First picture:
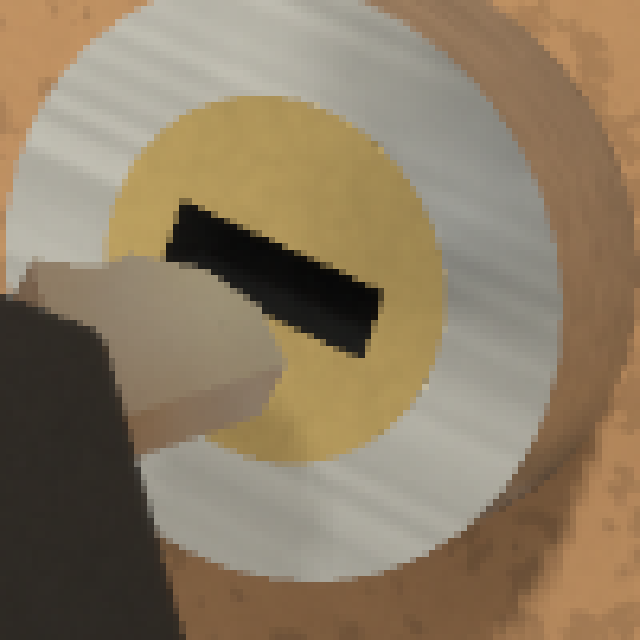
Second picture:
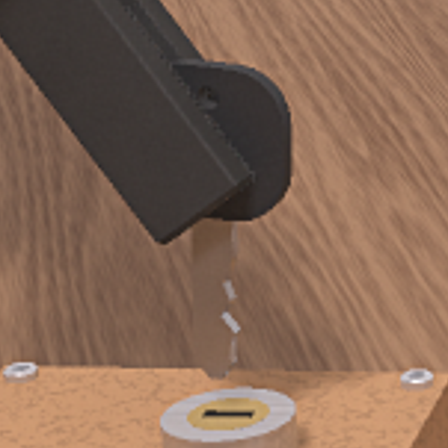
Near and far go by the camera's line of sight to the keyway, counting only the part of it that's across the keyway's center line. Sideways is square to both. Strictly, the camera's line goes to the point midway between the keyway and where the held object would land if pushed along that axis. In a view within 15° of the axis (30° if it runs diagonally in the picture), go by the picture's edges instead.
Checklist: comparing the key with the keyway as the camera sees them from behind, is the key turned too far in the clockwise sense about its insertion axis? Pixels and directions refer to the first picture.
Yes

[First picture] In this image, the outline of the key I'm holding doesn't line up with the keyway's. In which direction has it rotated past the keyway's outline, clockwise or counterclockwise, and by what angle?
Clockwise, 9°.

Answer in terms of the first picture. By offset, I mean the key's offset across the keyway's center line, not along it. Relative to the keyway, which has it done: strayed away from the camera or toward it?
toward

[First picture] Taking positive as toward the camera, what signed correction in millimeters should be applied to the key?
-1.0 mm

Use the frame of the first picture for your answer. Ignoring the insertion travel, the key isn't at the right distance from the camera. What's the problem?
It's too close to the camera.
